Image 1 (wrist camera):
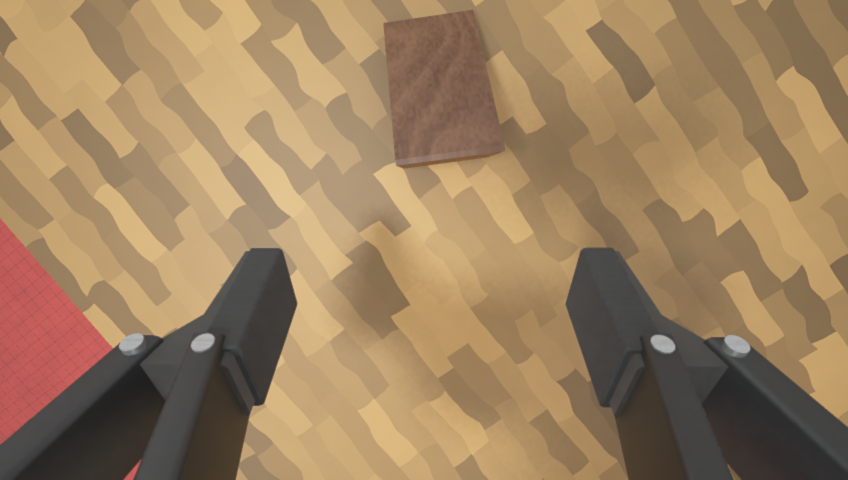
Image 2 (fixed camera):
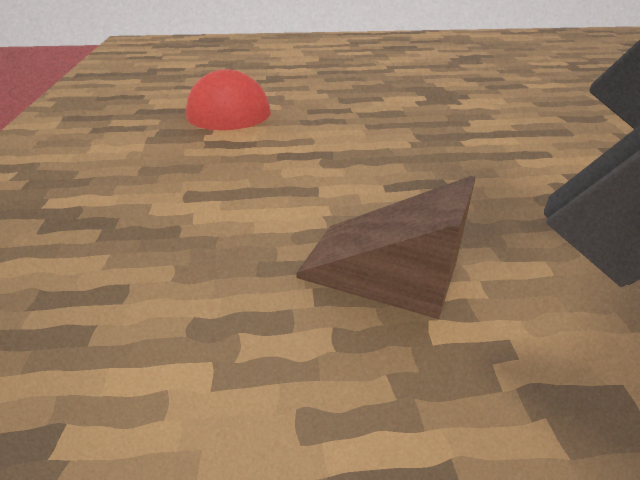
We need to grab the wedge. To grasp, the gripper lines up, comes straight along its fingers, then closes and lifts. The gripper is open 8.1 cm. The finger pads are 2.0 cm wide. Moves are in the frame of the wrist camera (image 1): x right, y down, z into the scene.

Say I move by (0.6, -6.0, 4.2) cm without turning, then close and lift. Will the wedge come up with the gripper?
Yes.
